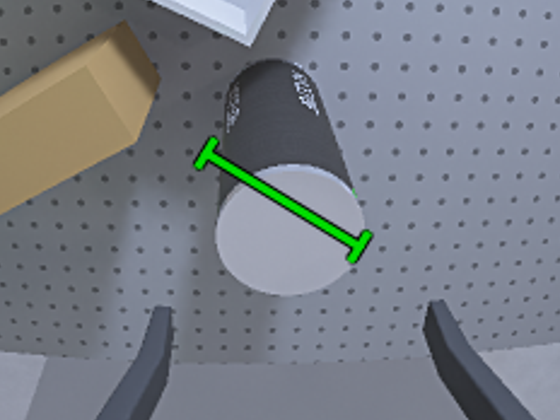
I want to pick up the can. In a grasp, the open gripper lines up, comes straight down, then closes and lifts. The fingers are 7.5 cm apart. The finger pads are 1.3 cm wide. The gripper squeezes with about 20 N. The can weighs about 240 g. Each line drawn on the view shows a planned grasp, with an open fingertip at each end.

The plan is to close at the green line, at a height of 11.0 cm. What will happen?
It's held firmly, and lifts cleanly.
